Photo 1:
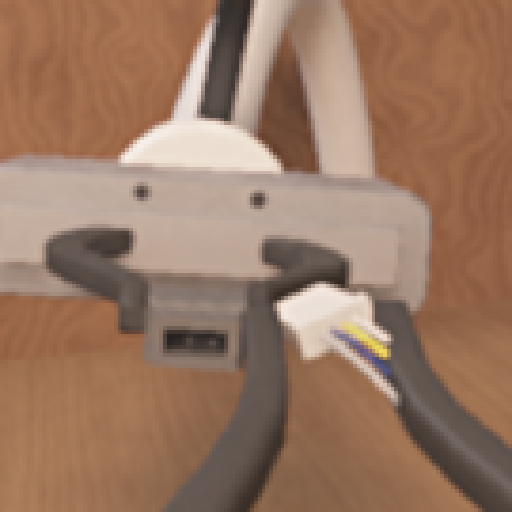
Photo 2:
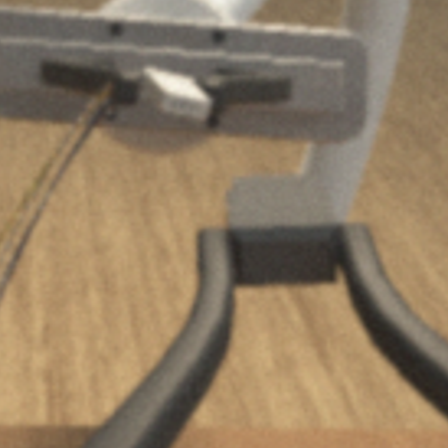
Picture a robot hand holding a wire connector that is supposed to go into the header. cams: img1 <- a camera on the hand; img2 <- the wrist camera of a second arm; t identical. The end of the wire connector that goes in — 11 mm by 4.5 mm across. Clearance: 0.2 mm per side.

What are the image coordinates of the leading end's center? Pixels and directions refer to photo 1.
[297, 309]
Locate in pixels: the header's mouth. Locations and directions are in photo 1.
[195, 343]
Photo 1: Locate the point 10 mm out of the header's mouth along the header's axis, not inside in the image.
[194, 355]
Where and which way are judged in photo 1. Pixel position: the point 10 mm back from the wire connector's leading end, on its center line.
[325, 322]
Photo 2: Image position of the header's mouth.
[272, 195]
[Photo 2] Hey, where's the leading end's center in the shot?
[186, 106]
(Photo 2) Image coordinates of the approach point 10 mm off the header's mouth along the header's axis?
[267, 172]
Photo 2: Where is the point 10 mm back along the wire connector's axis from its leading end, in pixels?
[169, 90]
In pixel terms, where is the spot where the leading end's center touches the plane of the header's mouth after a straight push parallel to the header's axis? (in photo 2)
[188, 148]
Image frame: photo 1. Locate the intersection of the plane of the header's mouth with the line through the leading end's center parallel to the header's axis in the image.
[287, 288]
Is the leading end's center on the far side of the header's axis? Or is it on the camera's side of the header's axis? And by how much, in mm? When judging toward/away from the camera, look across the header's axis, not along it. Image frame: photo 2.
camera's side, 12.2 mm
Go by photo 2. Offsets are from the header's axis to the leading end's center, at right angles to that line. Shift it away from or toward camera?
Away
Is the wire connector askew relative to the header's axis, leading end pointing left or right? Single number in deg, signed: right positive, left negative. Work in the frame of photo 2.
21
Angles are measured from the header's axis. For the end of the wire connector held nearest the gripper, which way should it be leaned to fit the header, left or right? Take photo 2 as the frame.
right
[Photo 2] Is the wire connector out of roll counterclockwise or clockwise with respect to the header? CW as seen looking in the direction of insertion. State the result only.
counterclockwise
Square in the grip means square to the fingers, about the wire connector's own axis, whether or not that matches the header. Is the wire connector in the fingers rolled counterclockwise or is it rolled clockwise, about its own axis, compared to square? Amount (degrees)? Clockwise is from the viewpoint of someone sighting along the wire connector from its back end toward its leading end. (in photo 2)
counterclockwise, 16 degrees
